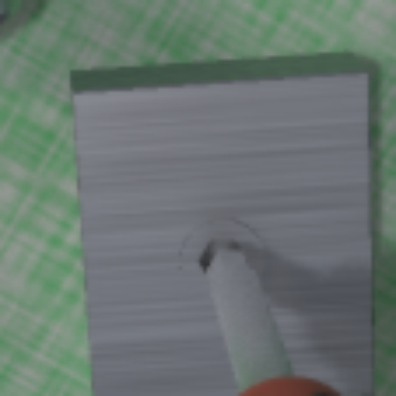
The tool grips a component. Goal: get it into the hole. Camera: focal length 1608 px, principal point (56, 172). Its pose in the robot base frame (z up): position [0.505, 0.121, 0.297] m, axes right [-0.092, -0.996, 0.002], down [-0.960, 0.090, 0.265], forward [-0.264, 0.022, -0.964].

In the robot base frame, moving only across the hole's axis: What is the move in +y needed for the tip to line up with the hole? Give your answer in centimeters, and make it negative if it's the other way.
0.06
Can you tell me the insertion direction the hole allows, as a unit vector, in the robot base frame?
[0.00, 0.00, -1.00]
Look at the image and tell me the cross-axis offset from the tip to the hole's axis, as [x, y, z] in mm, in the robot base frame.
[-0.6, 0.6, 0.0]
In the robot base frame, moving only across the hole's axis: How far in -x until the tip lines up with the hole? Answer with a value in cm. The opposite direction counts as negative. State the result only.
0.06
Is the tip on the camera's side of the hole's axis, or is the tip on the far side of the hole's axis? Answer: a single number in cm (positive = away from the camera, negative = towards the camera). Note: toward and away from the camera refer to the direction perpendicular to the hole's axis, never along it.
-0.04
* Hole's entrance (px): (223, 260)
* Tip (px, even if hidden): (229, 269)
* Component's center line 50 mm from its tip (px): (265, 378)
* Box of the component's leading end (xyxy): [210, 252, 249, 286]
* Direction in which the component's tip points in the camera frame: [0.00, -0.26, 0.96]
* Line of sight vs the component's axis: 20 deg
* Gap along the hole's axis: 0.68 cm
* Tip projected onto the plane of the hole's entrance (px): (225, 257)
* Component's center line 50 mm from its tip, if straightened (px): (265, 378)
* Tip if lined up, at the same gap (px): (226, 272)
